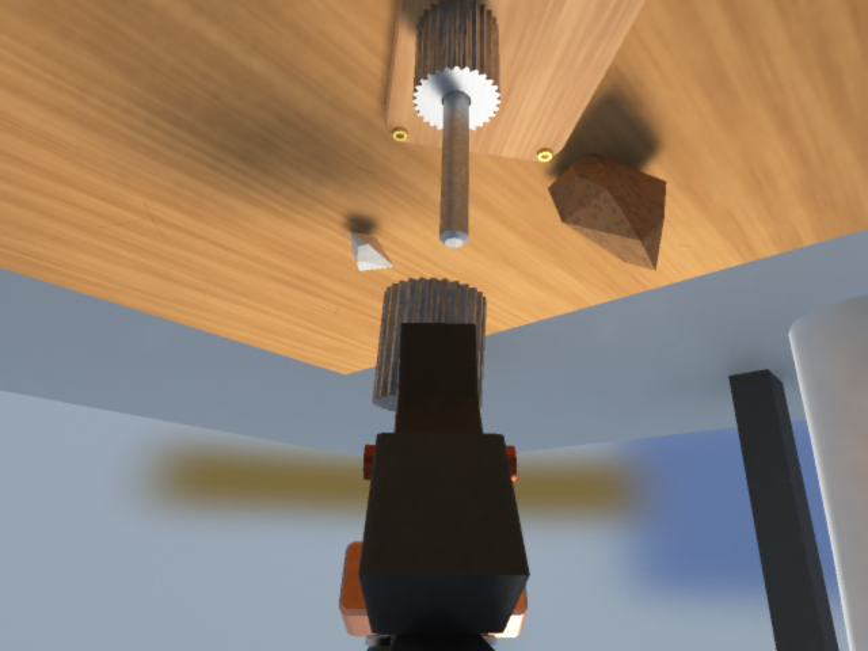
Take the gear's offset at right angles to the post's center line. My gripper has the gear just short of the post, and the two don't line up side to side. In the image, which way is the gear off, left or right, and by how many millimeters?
Left, 4 mm
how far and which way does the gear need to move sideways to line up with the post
4 mm right
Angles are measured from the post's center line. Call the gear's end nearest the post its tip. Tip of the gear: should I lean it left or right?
Left.
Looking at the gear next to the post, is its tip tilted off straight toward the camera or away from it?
Its tip is tilted off toward the camera.
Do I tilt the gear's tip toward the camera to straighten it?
No.
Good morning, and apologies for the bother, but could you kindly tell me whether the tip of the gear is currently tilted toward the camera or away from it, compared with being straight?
Toward
